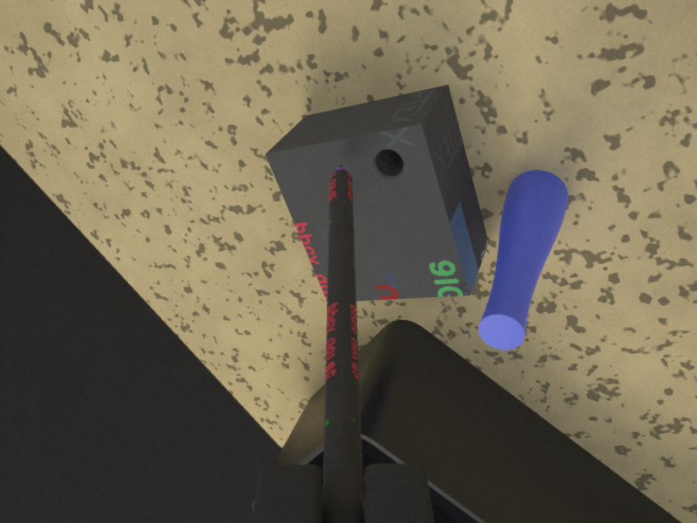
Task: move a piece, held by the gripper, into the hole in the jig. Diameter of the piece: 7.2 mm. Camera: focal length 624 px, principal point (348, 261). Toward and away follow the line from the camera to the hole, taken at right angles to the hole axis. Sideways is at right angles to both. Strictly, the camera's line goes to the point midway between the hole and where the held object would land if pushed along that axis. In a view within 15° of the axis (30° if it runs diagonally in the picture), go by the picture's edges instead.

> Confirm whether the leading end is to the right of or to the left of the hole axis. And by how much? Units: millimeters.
11.9 mm left
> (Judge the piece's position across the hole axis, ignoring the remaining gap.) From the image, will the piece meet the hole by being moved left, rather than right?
No
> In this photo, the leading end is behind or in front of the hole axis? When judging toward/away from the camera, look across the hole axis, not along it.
Behind
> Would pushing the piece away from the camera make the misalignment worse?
Yes
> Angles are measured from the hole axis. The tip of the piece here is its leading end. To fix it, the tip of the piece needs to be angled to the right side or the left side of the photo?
It needs to be angled to the right side.
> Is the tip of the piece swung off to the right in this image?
No.
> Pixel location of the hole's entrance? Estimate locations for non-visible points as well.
(388, 163)
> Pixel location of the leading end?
(340, 165)
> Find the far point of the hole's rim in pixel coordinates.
(380, 173)
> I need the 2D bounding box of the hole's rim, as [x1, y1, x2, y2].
[374, 150, 402, 177]
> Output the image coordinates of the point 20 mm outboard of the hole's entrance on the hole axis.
(367, 193)
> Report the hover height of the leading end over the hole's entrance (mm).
2.5
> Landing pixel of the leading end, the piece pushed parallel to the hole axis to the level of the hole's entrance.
(343, 162)
